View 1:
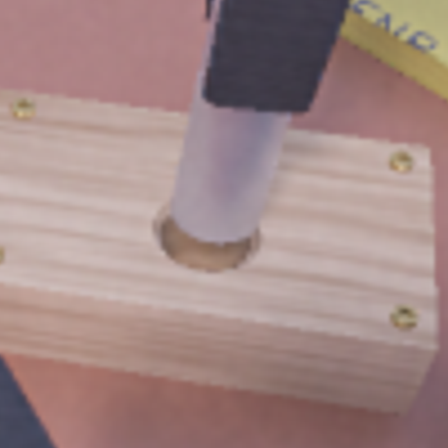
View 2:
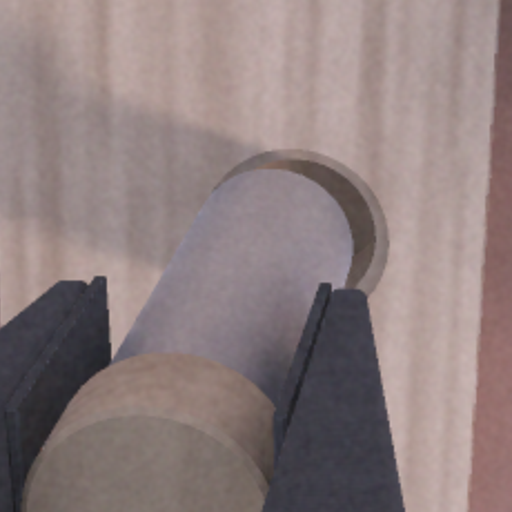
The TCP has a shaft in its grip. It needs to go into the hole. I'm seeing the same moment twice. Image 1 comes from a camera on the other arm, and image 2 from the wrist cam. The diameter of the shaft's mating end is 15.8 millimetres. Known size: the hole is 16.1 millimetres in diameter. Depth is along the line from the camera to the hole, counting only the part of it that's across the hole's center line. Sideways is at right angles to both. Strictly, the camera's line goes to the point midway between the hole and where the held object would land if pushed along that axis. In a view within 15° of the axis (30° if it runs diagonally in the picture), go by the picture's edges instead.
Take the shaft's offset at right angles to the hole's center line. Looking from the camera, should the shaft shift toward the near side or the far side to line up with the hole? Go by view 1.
Near side
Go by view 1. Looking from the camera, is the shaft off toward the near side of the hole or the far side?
Far side
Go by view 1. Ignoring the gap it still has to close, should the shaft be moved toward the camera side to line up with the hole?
Yes
